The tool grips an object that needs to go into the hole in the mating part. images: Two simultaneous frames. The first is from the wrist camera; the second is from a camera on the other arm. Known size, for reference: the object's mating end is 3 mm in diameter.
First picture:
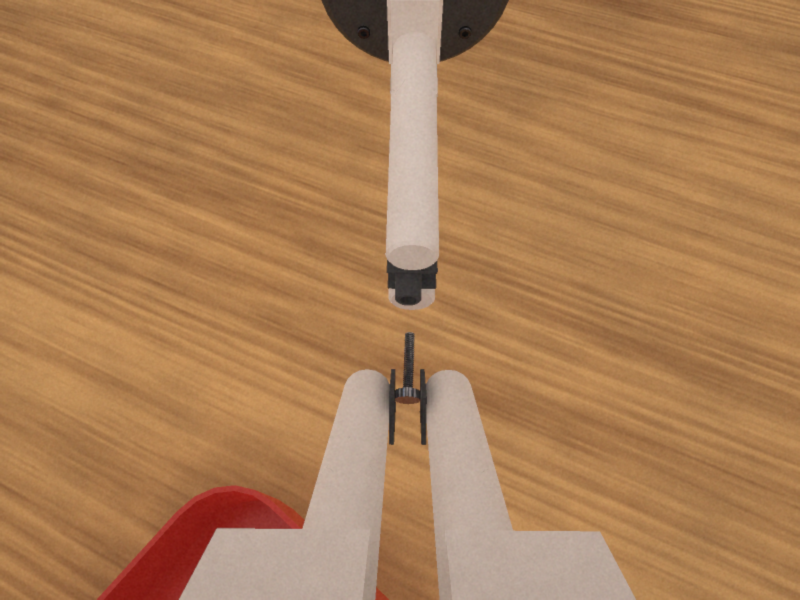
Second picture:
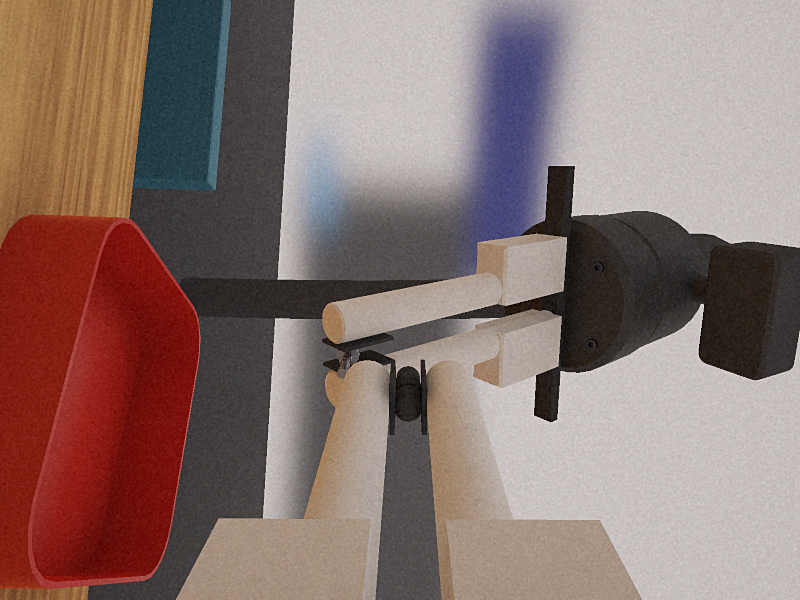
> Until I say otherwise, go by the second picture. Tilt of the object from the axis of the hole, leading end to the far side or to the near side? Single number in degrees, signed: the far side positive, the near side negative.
-1

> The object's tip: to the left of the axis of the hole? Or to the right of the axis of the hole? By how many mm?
19 mm left

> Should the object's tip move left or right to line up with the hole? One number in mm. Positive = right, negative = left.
19

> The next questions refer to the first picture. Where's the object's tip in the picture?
(409, 333)

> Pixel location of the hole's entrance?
(408, 300)

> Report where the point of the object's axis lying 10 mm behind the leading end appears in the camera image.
(408, 366)

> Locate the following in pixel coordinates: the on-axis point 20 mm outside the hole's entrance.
(407, 373)

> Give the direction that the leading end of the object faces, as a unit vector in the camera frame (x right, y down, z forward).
[0.04, -0.89, 0.46]

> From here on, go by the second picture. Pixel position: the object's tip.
(342, 374)

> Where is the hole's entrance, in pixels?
(408, 376)

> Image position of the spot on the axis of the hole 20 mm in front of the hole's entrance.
(408, 354)

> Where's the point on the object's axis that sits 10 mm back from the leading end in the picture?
(345, 363)

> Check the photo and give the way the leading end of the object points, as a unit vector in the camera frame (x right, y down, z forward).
[-0.01, 0.22, -0.98]

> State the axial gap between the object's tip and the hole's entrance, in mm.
1

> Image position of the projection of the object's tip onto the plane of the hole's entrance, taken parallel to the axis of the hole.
(341, 375)

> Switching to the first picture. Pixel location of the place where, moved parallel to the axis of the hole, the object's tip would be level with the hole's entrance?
(409, 331)
